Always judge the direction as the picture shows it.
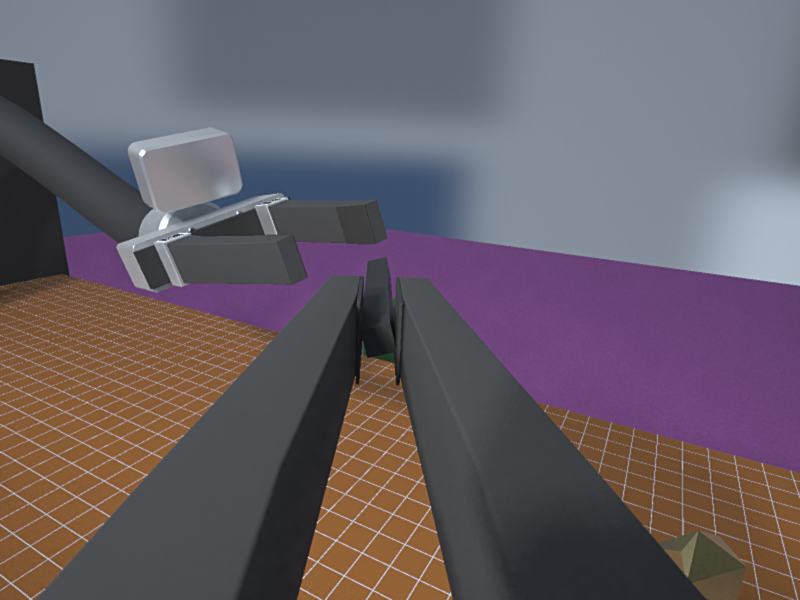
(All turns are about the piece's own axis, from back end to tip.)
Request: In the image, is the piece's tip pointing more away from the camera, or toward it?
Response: away
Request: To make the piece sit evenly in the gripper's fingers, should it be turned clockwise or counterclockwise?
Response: clockwise
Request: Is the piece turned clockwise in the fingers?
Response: no
